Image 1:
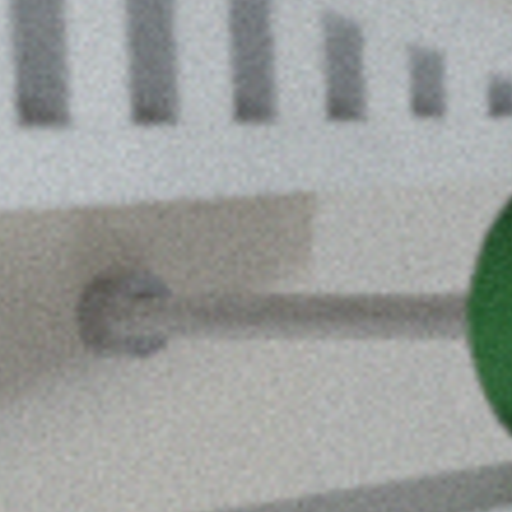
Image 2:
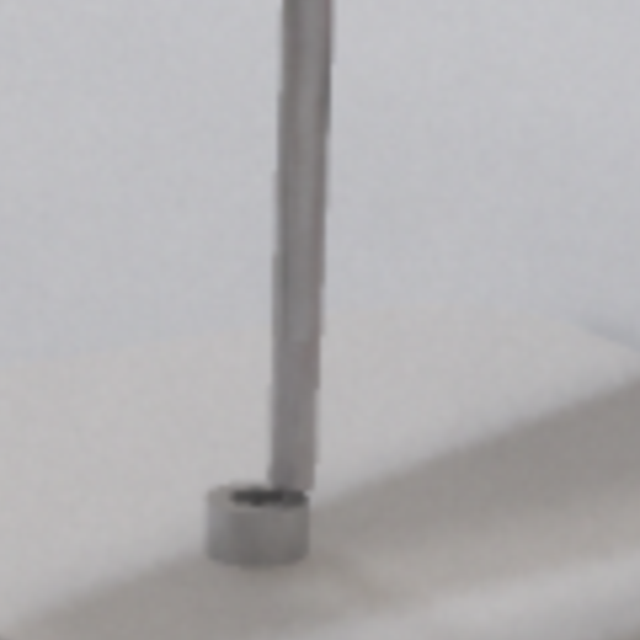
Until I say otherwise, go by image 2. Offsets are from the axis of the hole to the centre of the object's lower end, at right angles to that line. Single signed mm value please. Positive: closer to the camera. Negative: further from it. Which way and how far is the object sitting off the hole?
-1.6
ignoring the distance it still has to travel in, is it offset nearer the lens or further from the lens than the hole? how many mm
further from the lens, 1.6 mm
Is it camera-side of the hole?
No.
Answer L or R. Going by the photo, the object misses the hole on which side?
R
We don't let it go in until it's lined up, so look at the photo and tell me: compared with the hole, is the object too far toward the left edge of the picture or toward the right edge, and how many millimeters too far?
Toward the right edge, 2.1 mm
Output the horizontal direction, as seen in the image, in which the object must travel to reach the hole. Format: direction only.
left
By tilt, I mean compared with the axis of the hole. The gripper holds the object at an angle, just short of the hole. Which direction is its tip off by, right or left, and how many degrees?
Left, 2 degrees
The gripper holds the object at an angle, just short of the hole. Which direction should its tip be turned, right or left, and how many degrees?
Right, 2 degrees
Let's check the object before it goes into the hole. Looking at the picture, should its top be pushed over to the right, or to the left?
Left
